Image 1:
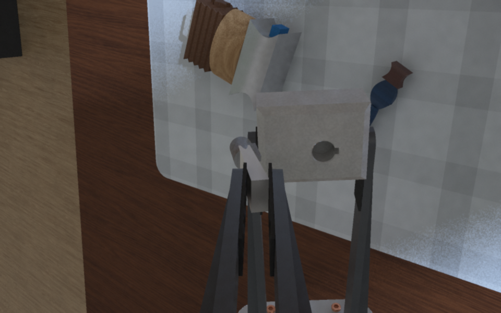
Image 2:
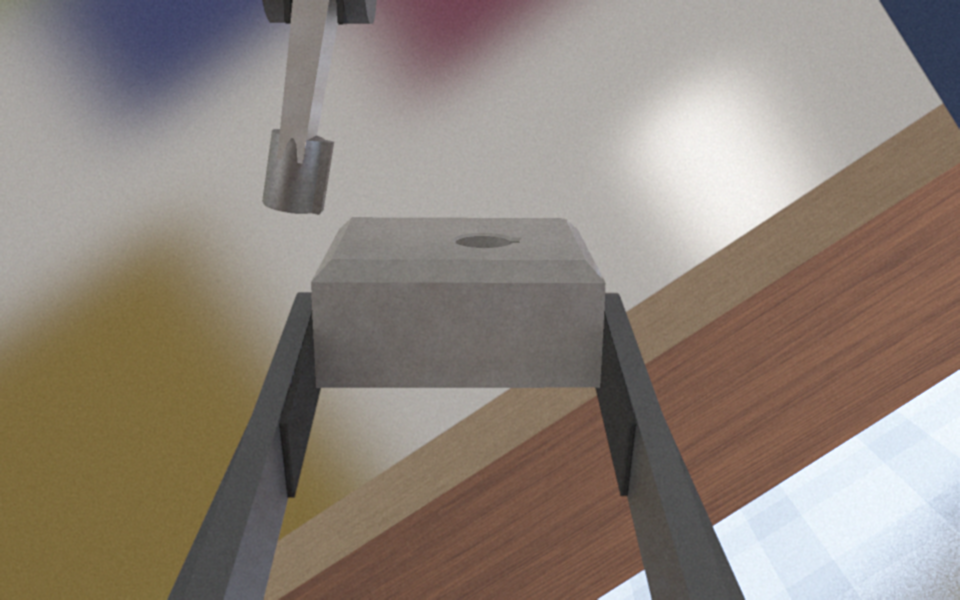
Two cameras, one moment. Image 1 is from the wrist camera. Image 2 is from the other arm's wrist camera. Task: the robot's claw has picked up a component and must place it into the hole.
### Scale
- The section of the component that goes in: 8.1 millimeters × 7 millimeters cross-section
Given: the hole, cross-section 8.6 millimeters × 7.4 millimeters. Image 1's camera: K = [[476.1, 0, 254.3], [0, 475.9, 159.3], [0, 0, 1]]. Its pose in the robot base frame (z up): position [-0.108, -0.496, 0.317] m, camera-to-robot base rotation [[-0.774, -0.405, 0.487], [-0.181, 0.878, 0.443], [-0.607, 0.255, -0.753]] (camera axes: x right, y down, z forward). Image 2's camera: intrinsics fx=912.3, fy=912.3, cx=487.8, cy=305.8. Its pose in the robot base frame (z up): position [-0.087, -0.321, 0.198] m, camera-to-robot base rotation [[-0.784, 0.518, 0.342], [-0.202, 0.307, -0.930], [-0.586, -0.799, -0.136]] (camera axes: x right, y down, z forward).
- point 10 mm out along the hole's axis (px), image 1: (327, 166)
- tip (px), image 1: (240, 146)
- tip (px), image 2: (288, 207)
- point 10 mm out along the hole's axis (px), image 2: (484, 164)
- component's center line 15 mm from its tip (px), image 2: (304, 95)

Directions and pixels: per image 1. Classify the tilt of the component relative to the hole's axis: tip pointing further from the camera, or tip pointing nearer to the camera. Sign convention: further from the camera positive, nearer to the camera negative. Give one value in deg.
0
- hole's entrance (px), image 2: (483, 240)
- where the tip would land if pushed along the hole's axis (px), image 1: (241, 142)
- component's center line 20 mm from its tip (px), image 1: (251, 175)
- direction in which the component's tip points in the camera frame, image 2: [-0.20, 0.94, 0.29]
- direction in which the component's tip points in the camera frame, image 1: [-0.18, -0.42, 0.89]
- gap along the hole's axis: 3 mm

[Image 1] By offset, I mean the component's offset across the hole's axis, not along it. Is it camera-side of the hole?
Yes.
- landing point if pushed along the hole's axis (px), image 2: (289, 230)
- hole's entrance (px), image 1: (323, 152)
